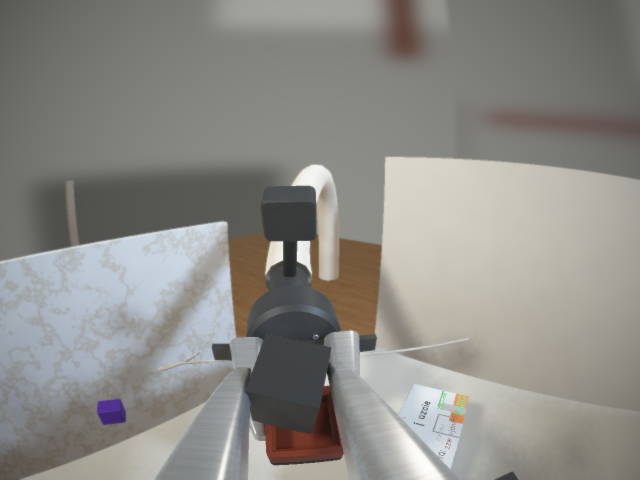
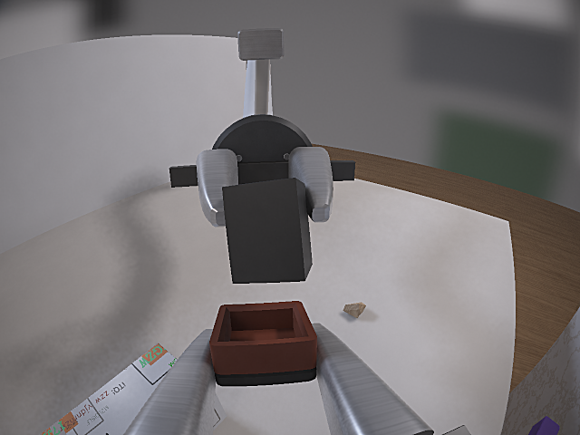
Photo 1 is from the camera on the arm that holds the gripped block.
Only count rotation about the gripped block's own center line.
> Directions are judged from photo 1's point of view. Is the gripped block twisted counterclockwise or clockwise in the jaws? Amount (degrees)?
17° clockwise
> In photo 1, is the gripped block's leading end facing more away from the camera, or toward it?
Away
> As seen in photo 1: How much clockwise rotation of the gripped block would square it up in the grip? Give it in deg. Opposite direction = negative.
-17
